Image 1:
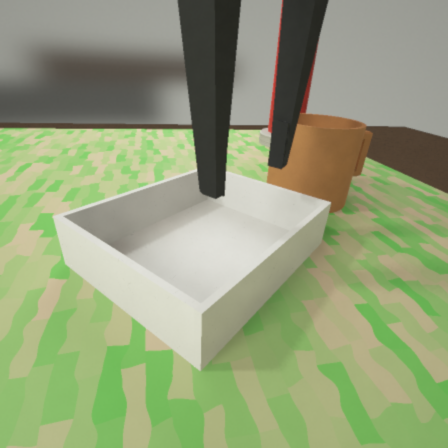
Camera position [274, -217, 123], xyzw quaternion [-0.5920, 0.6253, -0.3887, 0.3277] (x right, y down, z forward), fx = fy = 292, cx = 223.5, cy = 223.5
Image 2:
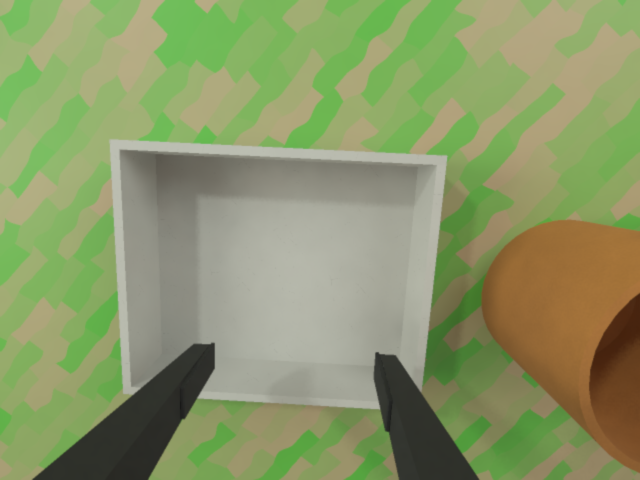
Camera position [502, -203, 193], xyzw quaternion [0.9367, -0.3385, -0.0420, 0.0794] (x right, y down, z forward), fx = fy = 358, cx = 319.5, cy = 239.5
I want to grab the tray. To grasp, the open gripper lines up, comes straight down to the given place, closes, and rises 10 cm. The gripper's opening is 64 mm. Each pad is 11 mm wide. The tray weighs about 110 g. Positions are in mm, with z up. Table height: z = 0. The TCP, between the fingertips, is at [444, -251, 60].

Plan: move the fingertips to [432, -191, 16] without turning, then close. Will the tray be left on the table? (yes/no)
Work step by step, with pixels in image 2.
Open fingertips: [146, 242] and [271, 248]
Their height above the table: 16 mm
Way in: a finger hits the tray at [123, 261].
Answer: yes
